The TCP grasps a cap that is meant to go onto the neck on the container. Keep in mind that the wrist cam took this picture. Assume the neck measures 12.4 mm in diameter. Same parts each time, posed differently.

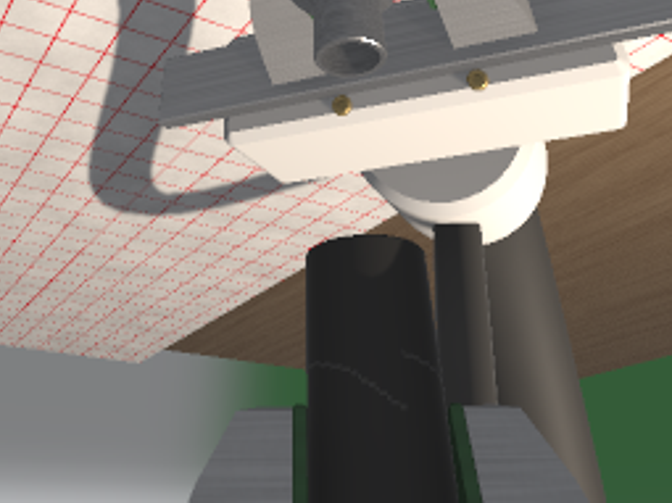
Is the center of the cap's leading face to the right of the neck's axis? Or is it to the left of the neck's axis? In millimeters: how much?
0.0 mm

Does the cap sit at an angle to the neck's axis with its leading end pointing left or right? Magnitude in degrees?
0 degrees

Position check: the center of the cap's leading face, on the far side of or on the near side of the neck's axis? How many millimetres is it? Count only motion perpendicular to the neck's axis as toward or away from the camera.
0.0 mm

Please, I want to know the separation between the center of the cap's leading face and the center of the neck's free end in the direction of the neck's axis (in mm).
29.7 mm

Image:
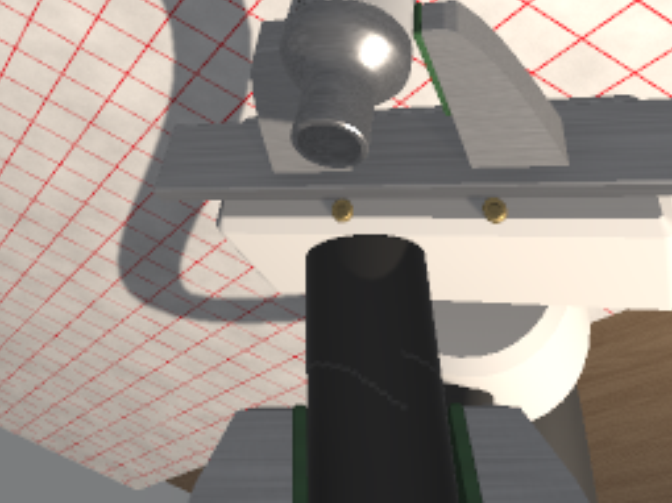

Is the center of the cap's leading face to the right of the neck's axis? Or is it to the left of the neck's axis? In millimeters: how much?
right, 7.3 mm

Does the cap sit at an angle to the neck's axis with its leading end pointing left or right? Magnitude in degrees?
left, 12 degrees

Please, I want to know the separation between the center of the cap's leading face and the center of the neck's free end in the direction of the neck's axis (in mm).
15.1 mm

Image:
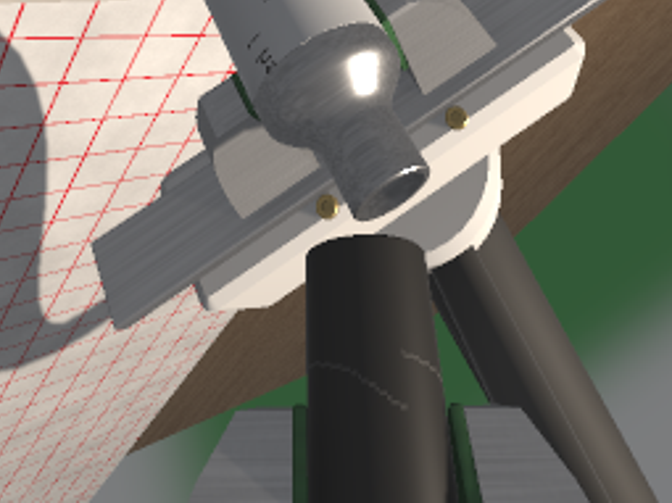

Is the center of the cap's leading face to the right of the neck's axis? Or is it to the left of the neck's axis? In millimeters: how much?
left, 7.2 mm

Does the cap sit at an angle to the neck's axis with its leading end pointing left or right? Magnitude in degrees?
right, 25 degrees

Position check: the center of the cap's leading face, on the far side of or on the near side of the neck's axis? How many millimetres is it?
far side, 2.8 mm

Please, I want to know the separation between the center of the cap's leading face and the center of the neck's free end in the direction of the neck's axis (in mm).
3.5 mm

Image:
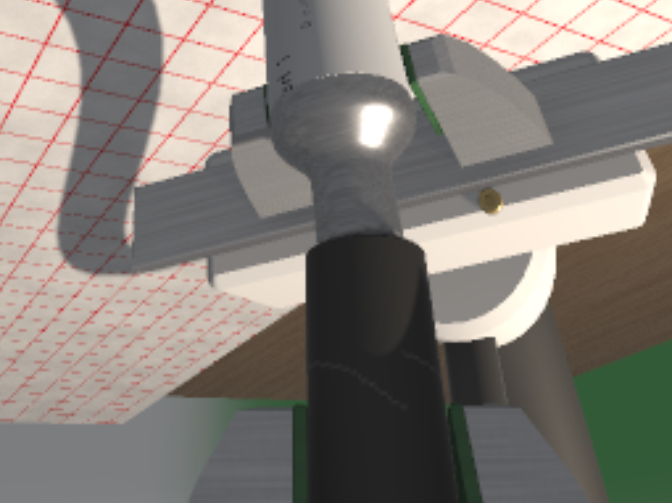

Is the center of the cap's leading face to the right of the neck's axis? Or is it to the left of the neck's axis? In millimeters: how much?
right, 0.3 mm

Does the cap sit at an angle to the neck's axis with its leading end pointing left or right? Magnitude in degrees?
right, 5 degrees

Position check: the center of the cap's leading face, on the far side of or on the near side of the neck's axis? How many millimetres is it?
near side, 4.3 mm

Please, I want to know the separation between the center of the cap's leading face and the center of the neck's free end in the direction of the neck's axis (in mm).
2.3 mm

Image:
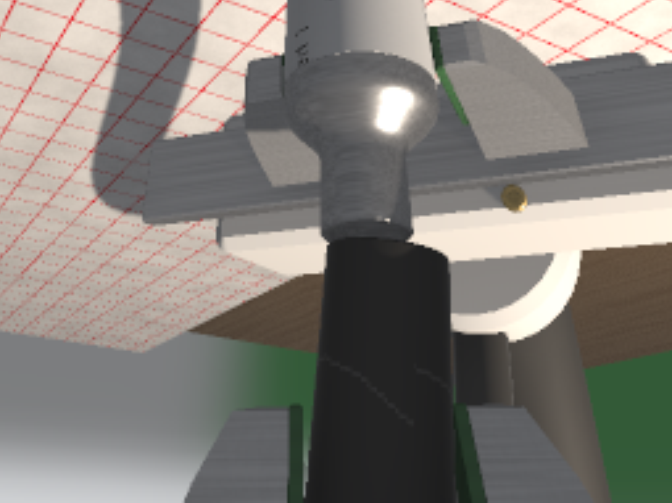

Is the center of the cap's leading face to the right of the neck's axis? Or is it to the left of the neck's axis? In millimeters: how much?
right, 2.6 mm

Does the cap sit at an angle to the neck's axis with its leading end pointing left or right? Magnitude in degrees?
right, 7 degrees

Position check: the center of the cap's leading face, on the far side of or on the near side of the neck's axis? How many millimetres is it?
far side, 1.2 mm

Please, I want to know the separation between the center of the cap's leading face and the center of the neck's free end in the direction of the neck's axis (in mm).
1.7 mm

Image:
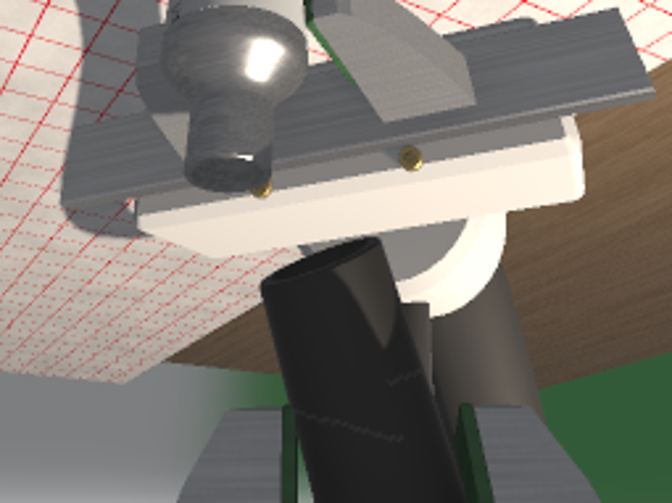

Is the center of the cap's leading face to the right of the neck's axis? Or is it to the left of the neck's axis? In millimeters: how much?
right, 12.3 mm

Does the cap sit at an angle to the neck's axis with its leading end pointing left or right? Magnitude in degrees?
left, 18 degrees

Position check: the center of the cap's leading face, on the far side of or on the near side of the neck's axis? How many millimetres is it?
near side, 2.7 mm

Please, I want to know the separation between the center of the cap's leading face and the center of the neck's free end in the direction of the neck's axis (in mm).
11.5 mm
